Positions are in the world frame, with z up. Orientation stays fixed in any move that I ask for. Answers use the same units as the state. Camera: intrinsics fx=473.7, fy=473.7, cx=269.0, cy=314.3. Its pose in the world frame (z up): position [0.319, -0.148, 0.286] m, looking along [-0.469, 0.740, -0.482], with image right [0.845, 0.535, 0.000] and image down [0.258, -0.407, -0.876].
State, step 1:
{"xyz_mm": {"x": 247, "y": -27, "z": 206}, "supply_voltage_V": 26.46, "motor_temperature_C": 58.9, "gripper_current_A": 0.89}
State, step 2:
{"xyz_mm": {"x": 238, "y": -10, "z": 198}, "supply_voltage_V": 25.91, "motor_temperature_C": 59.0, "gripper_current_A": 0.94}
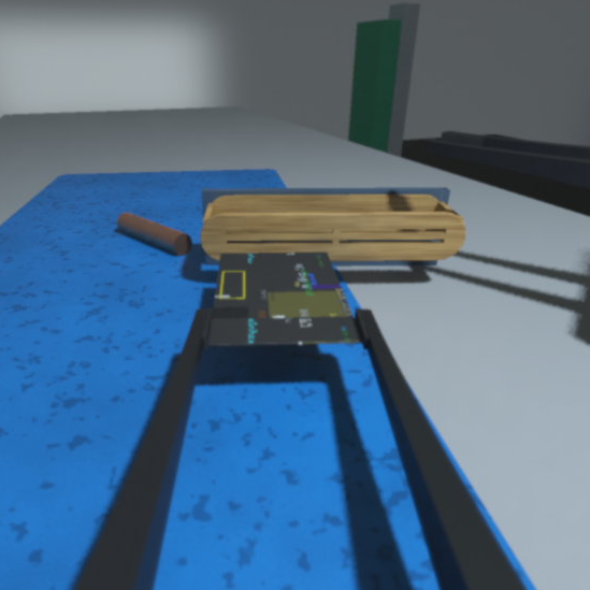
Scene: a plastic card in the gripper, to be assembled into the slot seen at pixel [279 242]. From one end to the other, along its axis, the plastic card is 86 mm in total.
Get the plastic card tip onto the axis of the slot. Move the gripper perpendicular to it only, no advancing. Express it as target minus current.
{"x": 3, "y": 2, "z": 2}

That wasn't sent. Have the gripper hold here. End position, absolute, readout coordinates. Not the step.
{"x": 238, "y": -10, "z": 198}

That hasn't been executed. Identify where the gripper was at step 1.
{"x": 247, "y": -27, "z": 206}
